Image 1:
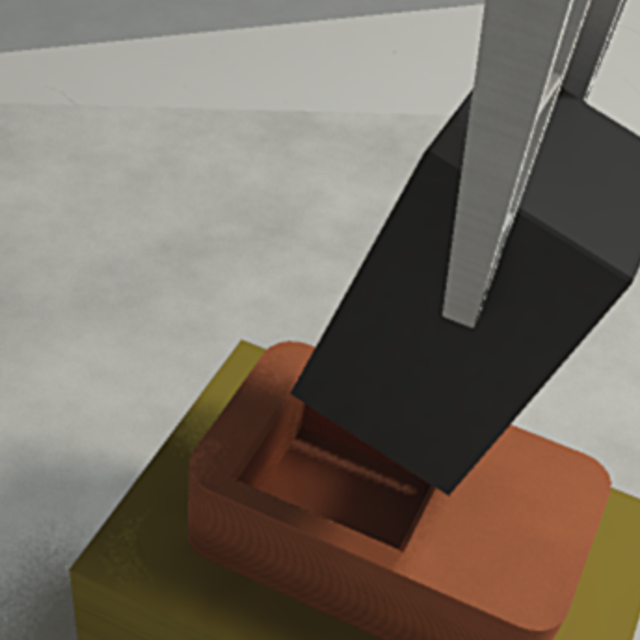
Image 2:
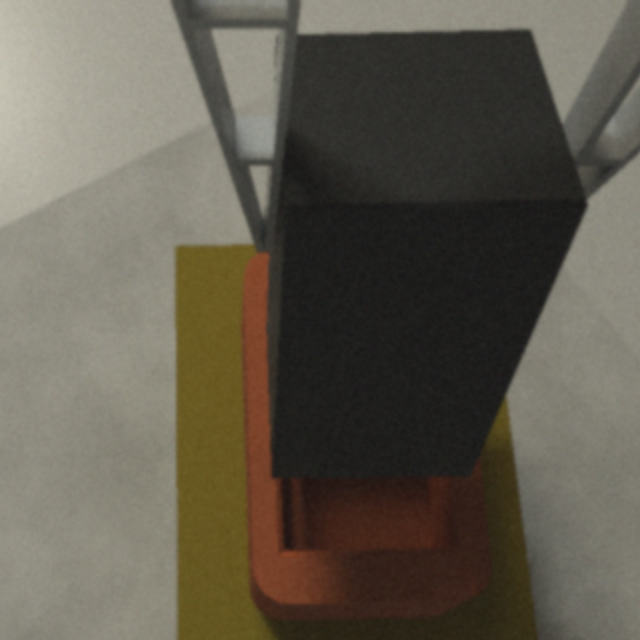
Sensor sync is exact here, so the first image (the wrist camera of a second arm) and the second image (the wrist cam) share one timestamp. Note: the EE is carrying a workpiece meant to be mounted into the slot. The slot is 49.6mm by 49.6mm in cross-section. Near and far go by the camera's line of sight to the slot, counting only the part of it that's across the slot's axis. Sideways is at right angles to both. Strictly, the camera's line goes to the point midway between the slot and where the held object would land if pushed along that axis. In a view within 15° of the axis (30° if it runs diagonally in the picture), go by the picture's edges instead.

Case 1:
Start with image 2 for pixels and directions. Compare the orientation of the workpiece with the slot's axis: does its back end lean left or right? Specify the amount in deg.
Left, 8°
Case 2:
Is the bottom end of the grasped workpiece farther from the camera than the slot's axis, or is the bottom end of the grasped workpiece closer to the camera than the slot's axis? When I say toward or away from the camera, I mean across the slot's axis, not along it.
Farther
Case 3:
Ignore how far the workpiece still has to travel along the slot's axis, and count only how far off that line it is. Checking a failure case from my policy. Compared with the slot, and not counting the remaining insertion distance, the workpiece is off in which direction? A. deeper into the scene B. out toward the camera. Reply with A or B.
A
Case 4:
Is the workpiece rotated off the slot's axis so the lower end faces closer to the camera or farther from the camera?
Closer
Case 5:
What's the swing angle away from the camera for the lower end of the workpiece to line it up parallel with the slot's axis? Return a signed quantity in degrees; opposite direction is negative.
12
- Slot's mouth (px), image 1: (352, 450)
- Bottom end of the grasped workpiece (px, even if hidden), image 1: (403, 388)
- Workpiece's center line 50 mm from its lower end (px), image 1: (487, 266)
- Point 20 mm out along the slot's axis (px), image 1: (361, 404)
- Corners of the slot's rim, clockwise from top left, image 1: (310, 366), (459, 426), (399, 546), (237, 476)
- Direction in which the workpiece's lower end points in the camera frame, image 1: [-0.31, 0.55, 0.77]
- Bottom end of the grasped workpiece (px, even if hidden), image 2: (362, 399)
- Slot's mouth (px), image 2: (366, 464)
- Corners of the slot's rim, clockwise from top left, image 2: (277, 386), (443, 383), (460, 546), (284, 550)
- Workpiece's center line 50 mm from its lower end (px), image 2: (389, 257)
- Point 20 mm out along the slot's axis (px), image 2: (378, 441)
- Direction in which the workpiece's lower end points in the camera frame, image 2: [0.02, 0.52, 0.85]
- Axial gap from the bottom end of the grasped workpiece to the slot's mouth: 0.027 m
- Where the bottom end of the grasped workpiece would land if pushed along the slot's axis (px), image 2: (347, 434)
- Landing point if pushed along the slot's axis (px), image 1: (387, 451)
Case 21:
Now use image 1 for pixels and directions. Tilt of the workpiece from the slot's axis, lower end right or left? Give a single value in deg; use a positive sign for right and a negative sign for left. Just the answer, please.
-14
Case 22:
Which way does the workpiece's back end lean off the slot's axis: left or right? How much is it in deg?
Right, 14°
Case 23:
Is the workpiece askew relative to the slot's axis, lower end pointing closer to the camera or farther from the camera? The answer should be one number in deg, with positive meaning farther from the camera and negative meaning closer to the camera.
2
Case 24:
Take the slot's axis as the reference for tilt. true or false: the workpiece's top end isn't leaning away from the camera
true
